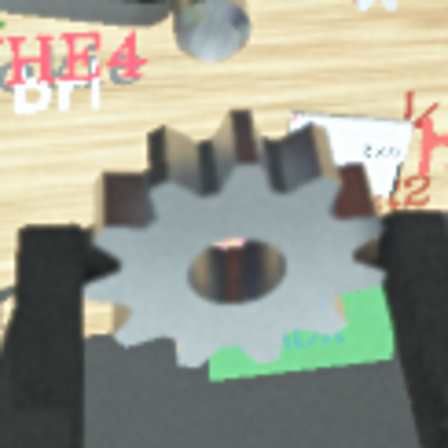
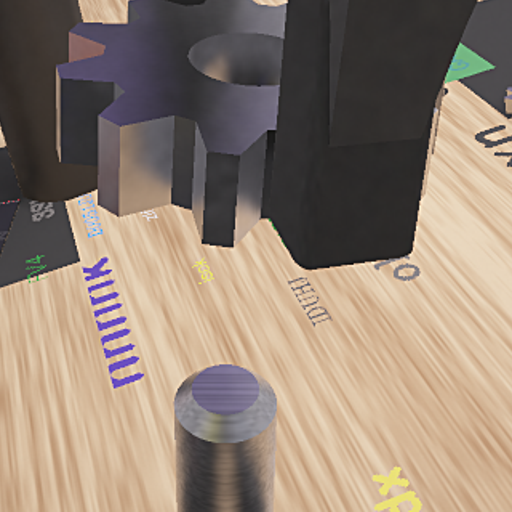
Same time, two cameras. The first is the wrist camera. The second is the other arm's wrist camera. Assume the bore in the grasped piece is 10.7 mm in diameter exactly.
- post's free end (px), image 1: [213, 40]
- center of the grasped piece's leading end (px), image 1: [230, 214]
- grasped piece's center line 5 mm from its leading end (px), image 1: [234, 251]
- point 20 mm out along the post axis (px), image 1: [228, 148]
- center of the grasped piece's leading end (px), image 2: [245, 138]
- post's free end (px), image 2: [225, 388]
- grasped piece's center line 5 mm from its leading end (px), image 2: [249, 86]
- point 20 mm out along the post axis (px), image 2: [226, 221]
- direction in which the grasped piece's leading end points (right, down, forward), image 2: [-0.06, 0.92, 0.39]
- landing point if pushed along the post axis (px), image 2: [242, 388]
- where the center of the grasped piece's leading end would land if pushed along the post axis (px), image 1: [209, 50]

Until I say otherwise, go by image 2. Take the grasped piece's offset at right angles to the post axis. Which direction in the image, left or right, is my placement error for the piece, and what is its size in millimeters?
Right, 1.7 mm

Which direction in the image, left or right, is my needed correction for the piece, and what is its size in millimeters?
Left, 1.7 mm

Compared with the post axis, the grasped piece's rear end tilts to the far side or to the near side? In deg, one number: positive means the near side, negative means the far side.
-1

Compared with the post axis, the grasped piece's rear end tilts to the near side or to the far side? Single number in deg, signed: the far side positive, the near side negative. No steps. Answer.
1

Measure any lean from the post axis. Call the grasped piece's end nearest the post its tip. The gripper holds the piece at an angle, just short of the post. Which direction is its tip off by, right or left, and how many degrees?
Left, 3 degrees

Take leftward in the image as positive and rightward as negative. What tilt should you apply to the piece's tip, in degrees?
-3°

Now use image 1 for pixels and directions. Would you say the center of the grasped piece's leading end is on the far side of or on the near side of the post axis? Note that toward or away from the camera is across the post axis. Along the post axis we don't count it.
far side

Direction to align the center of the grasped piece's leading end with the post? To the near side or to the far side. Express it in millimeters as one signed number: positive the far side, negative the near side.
-1.5
